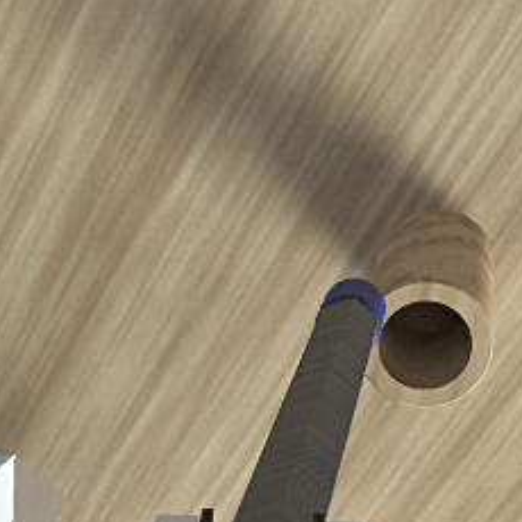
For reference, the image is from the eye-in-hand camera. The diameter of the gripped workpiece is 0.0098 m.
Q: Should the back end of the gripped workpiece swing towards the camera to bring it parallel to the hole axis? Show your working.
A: Leading end at (354, 308)
50 mm back along its center line: (322, 402)
If it were straight, that would be at (322, 430)
The difference has a component of 26.8 px towards the camera
At about 7.42 px/mm, that's 26.8 / 7.42 = 3.6 mm
Its back end leans asin(3.6 / 50) = 4° that way, so its leading end points away from the camera
So: No
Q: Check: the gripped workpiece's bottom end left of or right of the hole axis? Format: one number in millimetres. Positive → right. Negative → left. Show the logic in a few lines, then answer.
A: Leading end at (354, 308), hole at (424, 345)
Gap along the axis ≈ 14.8 mm
Pushed straight in, it lands at (361, 280)
Its miss has a component of 74.2 px left
Scale that way ≈ 6.11 px/mm
Offset = 74.2 / 6.11 = 12.1 mm
So: -12.1
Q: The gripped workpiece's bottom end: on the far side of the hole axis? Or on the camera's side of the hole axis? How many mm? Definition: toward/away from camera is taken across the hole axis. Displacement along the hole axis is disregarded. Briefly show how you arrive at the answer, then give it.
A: Leading end at (354, 308), hole at (424, 345)
Gap along the axis ≈ 14.8 mm
Pushed straight in, it lands at (361, 280)
Its miss has a component of 55.4 px towards the camera
Scale that way ≈ 5.89 px/mm
Offset = 55.4 / 5.89 = 9.4 mm
So: Camera's side, 9.4 mm
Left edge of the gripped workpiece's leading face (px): (329, 304)
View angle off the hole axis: 19°
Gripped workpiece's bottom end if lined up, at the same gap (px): (421, 377)
